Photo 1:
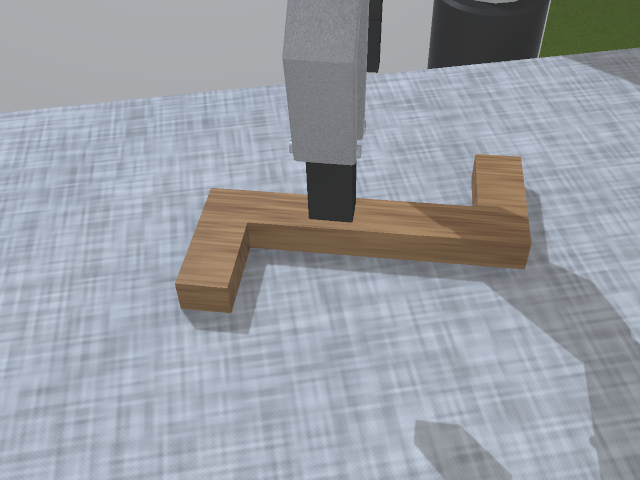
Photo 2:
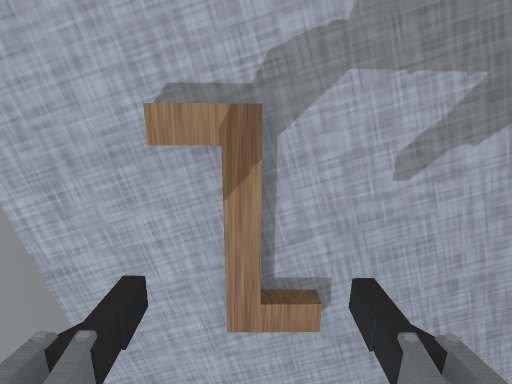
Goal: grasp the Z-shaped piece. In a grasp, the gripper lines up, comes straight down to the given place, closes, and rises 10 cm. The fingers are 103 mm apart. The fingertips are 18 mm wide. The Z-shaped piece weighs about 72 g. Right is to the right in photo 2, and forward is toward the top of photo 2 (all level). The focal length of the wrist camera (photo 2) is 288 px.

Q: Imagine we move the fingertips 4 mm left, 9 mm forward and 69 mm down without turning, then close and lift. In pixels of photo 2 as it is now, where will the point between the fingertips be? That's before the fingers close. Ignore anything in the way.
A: [244, 223]

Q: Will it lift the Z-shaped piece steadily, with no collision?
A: Yes

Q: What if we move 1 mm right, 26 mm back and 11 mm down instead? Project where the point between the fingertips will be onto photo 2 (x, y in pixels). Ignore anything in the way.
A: [251, 319]
